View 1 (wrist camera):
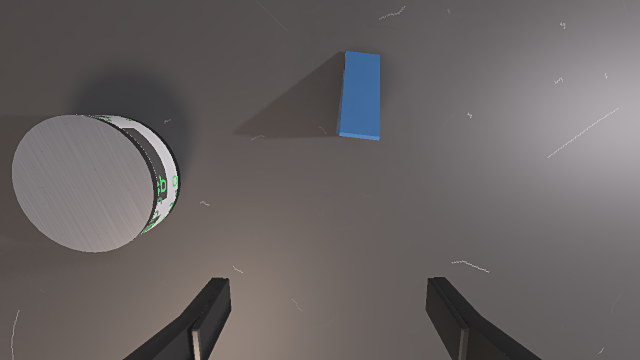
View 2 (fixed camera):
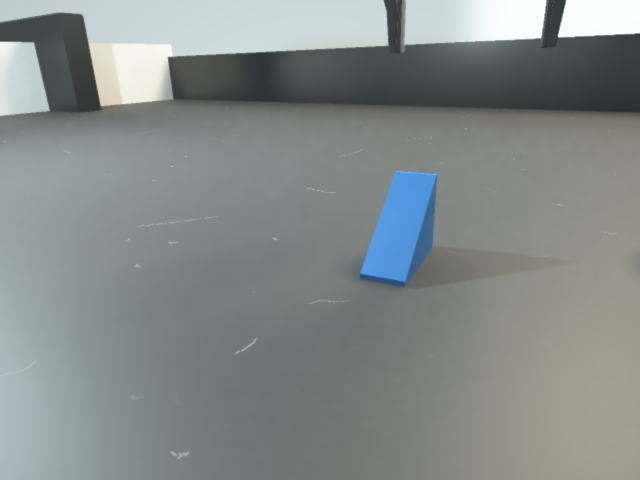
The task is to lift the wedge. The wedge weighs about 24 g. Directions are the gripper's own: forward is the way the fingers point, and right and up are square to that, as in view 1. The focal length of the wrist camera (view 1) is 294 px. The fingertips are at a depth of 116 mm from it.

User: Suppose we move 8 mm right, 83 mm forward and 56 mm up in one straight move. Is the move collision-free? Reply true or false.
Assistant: true

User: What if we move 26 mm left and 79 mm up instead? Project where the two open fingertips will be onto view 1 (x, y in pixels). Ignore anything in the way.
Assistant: [137, 86] and [363, 84]
